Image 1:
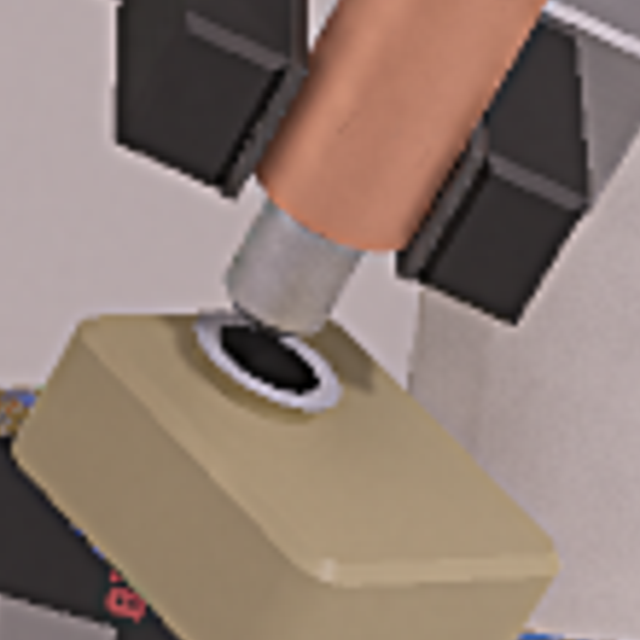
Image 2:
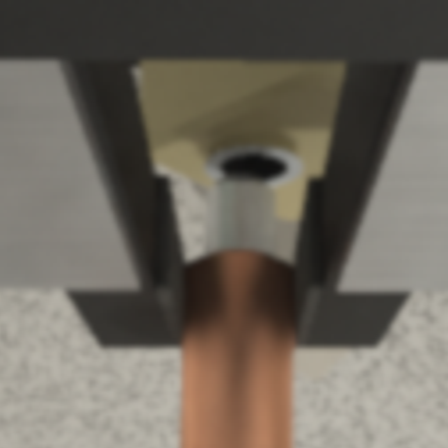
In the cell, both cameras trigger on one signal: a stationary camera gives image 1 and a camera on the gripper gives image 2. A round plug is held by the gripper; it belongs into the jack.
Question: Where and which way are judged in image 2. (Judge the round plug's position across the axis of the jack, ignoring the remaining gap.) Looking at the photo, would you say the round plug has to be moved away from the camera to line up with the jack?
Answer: Yes

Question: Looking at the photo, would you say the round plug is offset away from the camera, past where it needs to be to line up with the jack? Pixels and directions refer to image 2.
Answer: No

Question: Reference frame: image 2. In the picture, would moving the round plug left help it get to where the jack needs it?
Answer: No

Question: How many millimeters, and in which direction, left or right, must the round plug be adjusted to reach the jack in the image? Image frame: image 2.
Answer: 2.0 mm, right

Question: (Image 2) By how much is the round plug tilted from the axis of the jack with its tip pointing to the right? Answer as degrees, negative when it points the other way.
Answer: 1
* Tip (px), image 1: (266, 313)
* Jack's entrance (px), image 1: (268, 359)
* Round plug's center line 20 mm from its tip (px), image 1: (359, 146)
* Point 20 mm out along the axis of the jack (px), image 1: (363, 192)
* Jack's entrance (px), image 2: (253, 168)
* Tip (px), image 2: (241, 183)
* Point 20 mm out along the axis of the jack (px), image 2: (253, 288)
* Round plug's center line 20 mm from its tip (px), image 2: (238, 306)
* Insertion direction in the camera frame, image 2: [0.00, -0.99, 0.11]
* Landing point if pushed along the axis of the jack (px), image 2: (241, 162)
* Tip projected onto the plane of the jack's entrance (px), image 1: (249, 341)
